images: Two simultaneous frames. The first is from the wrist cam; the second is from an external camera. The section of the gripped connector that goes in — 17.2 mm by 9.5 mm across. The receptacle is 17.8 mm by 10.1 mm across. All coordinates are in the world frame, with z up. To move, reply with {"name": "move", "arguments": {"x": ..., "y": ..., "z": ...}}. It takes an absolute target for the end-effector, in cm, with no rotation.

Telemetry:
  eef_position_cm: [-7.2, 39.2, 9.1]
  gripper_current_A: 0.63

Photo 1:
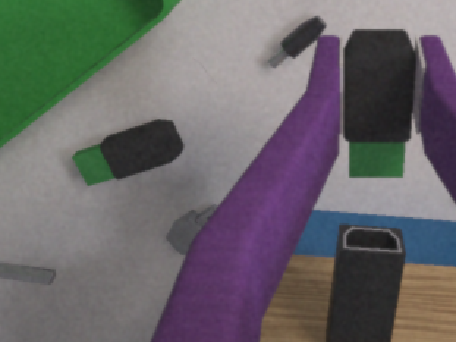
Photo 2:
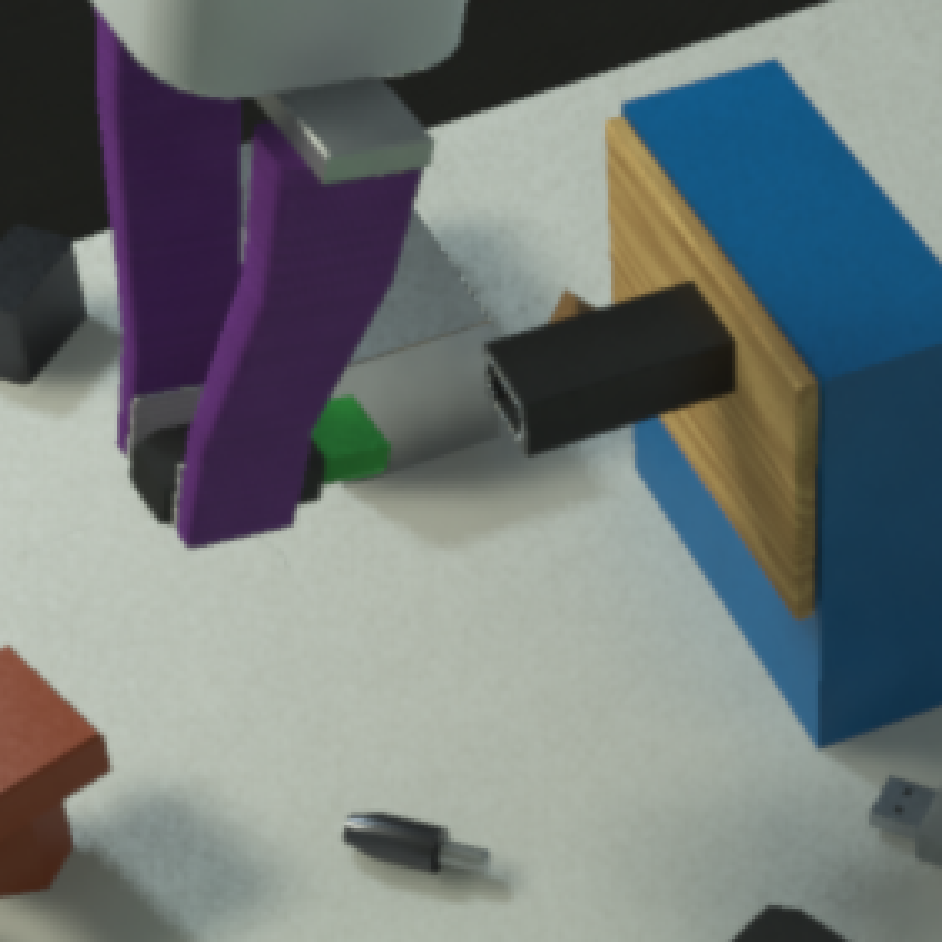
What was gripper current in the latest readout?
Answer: 0.63 A
